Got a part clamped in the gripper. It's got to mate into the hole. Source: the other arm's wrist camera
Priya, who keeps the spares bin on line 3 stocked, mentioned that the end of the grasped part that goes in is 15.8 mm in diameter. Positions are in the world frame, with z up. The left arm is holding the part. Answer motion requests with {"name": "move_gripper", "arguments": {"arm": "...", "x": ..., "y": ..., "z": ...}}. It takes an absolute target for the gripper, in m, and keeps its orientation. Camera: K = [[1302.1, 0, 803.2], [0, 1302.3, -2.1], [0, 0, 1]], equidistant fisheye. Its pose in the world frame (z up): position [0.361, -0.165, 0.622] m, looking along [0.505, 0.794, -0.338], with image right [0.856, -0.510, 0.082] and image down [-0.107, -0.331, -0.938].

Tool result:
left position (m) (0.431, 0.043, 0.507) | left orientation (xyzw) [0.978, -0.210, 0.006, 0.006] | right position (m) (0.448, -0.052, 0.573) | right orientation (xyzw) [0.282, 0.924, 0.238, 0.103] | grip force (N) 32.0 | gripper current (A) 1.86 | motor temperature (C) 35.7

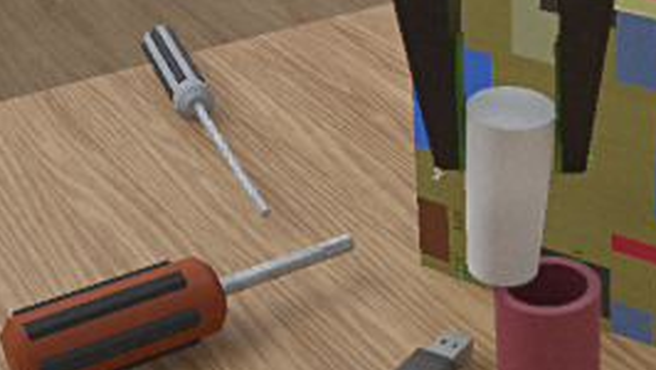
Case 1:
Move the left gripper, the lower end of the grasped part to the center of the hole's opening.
{"name": "move_gripper", "arguments": {"arm": "left", "x": 0.438, "y": 0.037, "z": 0.505}}
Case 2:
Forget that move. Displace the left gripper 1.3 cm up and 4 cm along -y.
{"name": "move_gripper", "arguments": {"arm": "left", "x": 0.431, "y": 0.003, "z": 0.520}}
